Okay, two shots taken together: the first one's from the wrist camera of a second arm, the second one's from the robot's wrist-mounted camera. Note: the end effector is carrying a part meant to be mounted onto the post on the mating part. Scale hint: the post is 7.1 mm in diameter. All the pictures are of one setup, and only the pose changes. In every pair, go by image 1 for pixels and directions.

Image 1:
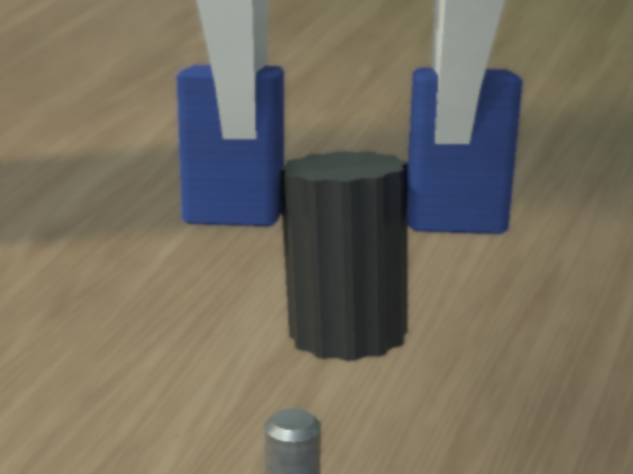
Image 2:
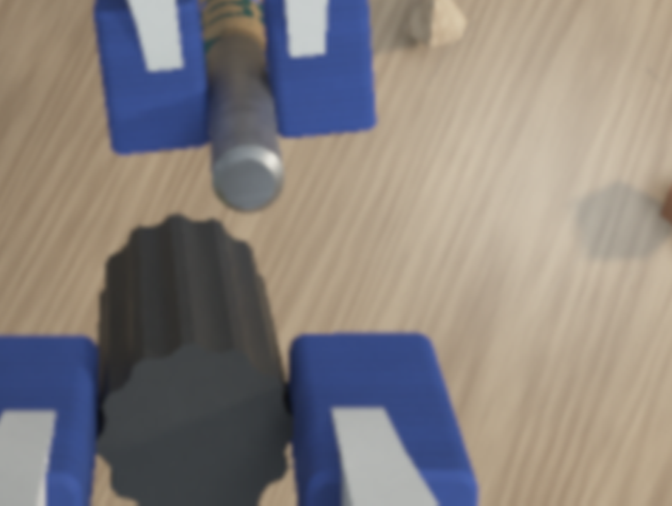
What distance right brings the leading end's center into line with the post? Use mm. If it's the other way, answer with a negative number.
-6.6
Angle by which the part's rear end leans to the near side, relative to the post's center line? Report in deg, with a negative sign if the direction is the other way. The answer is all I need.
1
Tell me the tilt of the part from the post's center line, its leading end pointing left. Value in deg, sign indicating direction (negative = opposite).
-3
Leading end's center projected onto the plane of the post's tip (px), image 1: (346, 397)

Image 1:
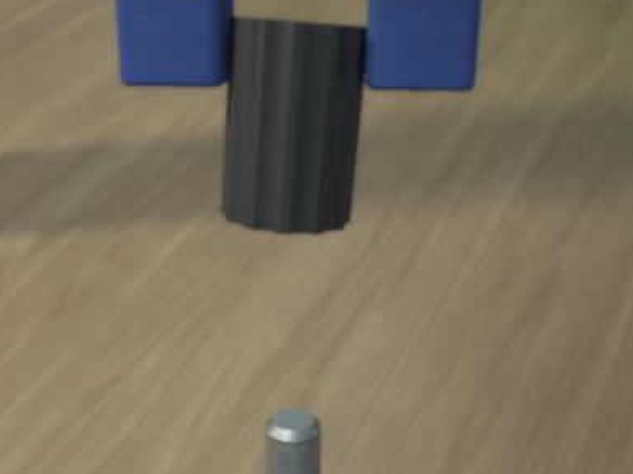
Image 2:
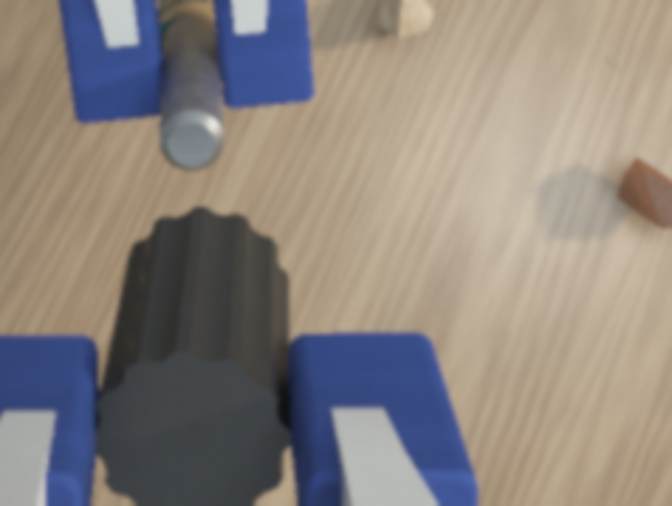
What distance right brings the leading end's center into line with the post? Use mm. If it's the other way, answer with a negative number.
1.0
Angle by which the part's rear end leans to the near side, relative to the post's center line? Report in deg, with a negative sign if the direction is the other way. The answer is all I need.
-1
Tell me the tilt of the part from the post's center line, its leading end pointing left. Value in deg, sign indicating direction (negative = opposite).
4
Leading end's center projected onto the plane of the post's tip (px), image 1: (285, 409)

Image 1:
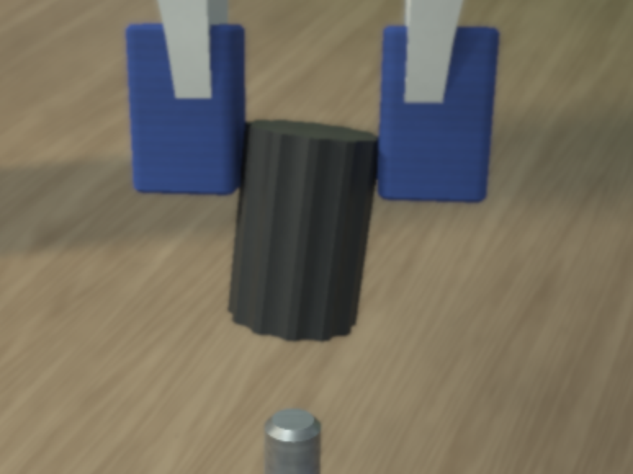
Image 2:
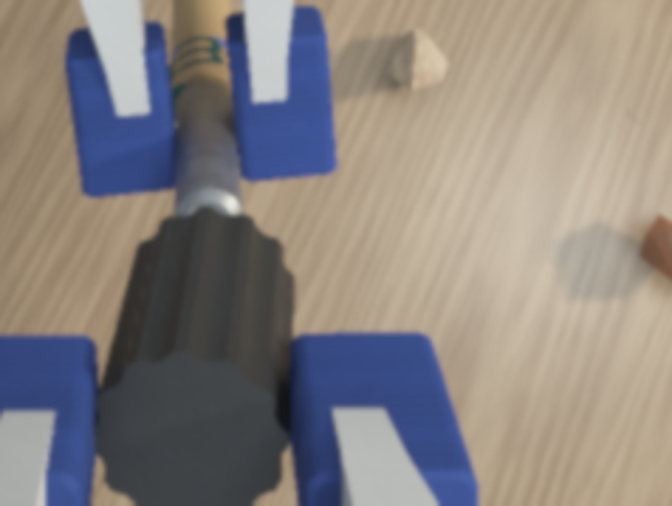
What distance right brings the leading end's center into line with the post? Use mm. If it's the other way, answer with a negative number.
0.2
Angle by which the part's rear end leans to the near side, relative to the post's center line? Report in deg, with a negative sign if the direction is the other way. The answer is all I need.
-3
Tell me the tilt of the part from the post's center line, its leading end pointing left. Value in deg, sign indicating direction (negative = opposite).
6
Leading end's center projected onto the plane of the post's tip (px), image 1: (291, 424)
